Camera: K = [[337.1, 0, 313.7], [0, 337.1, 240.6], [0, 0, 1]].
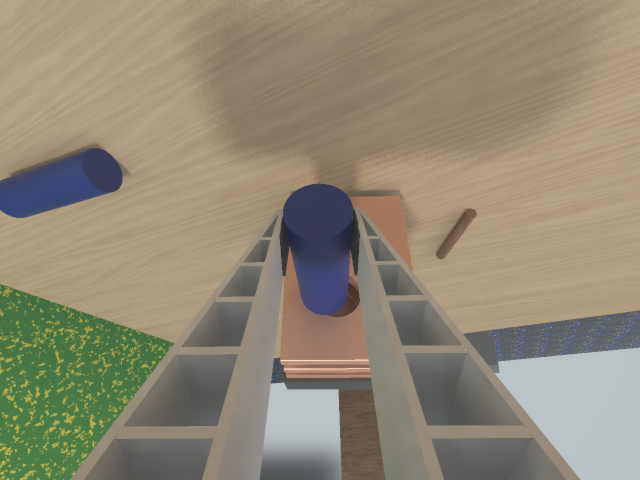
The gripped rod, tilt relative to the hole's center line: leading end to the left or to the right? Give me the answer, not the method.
Right
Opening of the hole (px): (336, 293)
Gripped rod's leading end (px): (324, 292)
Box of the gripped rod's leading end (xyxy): [300, 271, 347, 314]
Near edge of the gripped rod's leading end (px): (322, 314)
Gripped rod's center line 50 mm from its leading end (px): (320, 239)
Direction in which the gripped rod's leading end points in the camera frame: [0.06, 0.54, 0.84]
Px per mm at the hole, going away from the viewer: 1.8
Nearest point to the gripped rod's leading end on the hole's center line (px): (336, 293)
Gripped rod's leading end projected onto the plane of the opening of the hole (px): (324, 292)
